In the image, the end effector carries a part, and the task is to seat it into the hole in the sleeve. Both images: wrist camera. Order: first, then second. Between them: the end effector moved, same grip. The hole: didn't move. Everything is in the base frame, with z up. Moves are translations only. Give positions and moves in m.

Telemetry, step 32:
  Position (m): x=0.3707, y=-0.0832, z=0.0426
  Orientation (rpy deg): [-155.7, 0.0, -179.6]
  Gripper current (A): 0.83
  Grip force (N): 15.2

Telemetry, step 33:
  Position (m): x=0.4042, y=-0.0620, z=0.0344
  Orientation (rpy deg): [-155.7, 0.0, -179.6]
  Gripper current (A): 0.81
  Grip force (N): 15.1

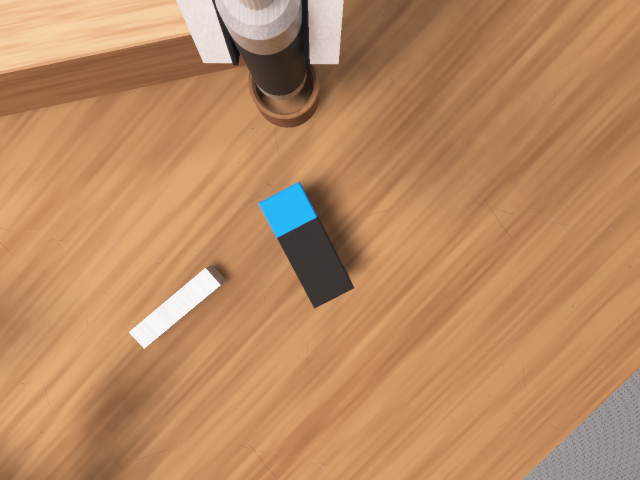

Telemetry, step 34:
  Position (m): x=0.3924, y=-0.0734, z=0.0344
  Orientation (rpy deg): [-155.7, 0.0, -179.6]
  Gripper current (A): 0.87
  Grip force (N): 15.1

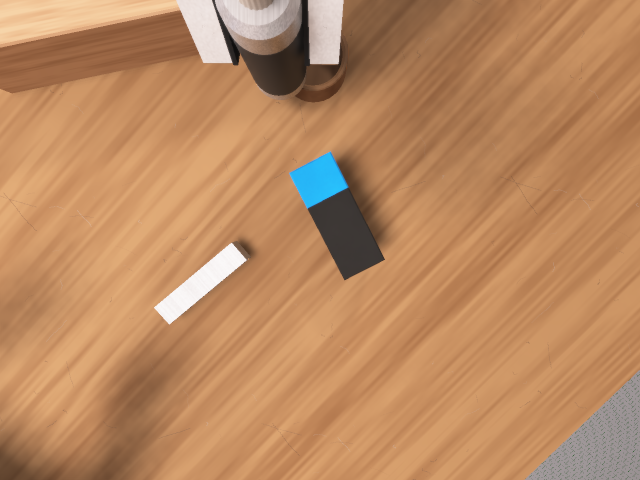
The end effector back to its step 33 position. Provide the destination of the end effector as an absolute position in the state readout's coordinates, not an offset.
x=0.4042, y=-0.0620, z=0.0344

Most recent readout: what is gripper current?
0.87 A
